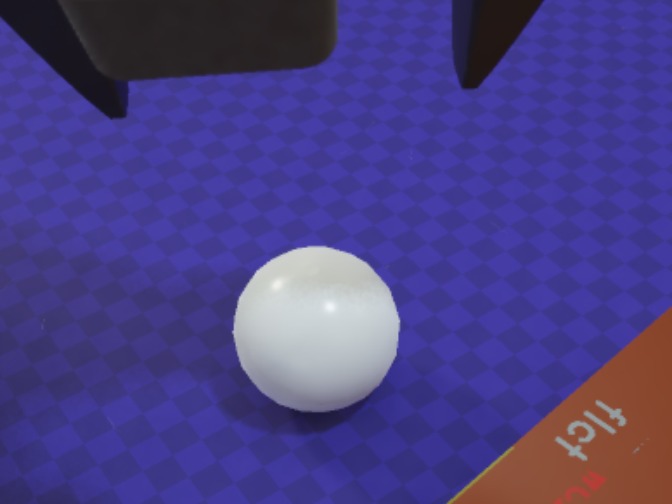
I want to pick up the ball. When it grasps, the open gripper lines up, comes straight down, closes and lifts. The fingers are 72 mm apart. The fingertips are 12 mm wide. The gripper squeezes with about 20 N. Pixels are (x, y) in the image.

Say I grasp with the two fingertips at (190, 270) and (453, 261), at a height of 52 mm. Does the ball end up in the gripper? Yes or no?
No
